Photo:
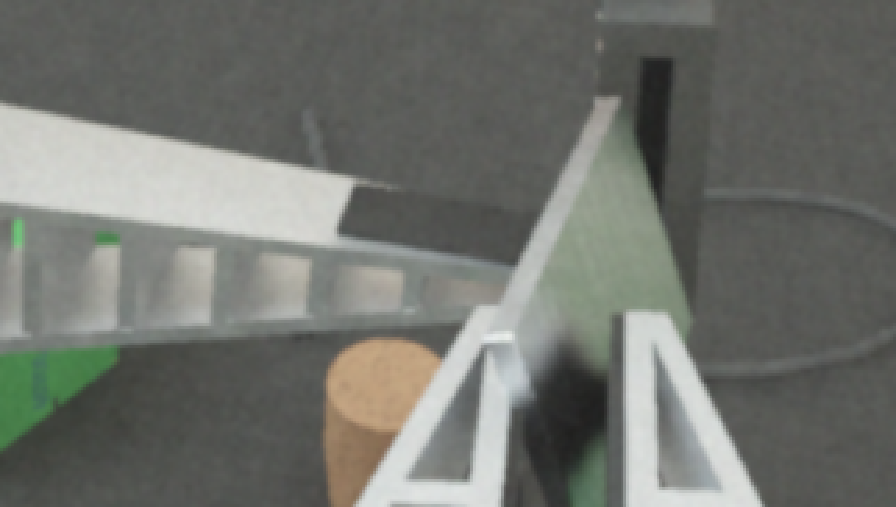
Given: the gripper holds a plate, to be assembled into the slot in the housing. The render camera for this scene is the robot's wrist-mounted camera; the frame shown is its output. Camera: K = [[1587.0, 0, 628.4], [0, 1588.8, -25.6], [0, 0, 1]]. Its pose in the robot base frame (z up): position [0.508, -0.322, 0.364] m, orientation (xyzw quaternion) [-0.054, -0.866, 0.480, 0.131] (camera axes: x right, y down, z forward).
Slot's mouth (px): (649, 176)
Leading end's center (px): (647, 212)
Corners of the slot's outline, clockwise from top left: (641, 59), (673, 61), (657, 285), (627, 284)
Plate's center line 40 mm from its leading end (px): (555, 452)
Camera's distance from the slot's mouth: 18.8 cm
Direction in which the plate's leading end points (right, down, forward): [0.22, -0.42, 0.88]
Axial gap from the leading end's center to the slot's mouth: 7 mm
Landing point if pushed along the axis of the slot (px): (646, 176)

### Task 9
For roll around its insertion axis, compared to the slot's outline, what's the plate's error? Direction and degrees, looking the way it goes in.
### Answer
Counterclockwise 19°

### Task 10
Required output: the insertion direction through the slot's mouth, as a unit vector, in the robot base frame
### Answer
[-0.23, -0.97, -0.10]

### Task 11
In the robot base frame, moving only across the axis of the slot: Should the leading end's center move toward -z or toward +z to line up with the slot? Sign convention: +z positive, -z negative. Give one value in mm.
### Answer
0

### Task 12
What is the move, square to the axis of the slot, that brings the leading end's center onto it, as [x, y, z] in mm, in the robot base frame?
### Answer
[-0.4, 0.1, 0.1]

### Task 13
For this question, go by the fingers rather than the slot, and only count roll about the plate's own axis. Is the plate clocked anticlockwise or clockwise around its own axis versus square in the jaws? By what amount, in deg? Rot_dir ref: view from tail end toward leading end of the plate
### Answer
Anticlockwise, 19°

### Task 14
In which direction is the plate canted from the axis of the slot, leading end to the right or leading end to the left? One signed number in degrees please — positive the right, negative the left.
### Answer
+13

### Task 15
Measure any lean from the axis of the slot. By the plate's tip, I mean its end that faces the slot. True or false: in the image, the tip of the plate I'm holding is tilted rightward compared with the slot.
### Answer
True
